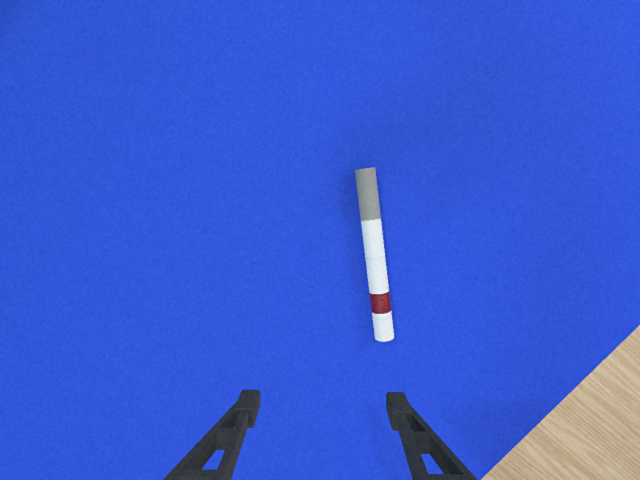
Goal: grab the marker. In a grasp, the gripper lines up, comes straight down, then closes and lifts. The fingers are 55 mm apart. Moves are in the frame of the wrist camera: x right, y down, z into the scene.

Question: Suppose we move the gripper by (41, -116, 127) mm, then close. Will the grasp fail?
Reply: No

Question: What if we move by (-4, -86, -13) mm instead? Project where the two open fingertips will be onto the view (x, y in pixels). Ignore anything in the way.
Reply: (246, 199) and (382, 200)

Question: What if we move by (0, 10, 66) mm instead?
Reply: (278, 367) and (366, 369)

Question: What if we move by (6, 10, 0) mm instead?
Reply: (274, 420) and (399, 422)

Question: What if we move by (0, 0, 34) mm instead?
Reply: (271, 370) and (374, 372)
